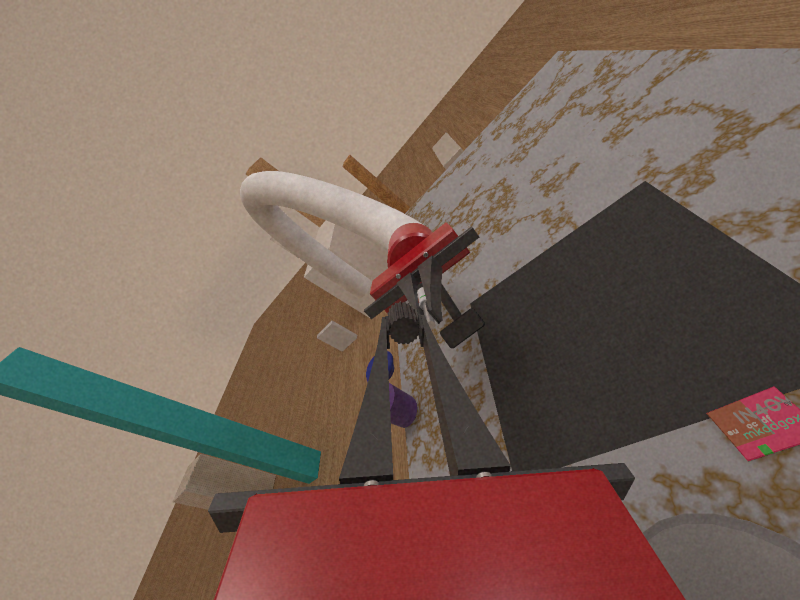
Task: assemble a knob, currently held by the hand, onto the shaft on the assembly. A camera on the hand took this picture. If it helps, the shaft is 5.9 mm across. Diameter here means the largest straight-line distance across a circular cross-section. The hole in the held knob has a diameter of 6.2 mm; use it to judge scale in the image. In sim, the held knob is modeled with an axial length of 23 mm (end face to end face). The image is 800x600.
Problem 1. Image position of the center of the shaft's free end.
(430, 325)

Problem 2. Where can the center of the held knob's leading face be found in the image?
(401, 314)

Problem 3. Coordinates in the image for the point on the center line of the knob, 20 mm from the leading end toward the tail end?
(404, 328)

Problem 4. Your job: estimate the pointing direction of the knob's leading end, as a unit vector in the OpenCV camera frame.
[-0.07, -0.38, 0.92]

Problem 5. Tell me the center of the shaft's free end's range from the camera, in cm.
21.3 cm

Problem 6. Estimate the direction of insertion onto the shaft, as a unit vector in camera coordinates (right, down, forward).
[-0.01, -0.37, 0.93]

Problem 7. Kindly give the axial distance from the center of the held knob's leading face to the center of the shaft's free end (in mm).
0.7 mm

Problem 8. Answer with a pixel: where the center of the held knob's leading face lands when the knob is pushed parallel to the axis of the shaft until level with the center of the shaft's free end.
(401, 314)

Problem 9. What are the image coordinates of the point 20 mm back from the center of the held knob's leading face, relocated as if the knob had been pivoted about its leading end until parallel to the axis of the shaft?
(402, 328)

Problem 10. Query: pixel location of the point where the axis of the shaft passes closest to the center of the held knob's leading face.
(430, 325)

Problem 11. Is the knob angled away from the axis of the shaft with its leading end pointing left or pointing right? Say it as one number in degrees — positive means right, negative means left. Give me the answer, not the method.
-3

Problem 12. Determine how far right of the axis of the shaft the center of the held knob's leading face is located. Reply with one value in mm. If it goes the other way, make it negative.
-17.9

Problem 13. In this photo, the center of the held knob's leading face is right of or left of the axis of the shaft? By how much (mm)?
left, 17.9 mm

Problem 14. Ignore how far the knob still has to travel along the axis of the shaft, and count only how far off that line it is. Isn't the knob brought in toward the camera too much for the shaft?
Yes

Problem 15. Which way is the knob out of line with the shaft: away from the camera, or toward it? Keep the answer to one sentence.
It is out of line toward the camera.

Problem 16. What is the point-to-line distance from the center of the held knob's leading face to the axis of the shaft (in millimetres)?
20.9 mm
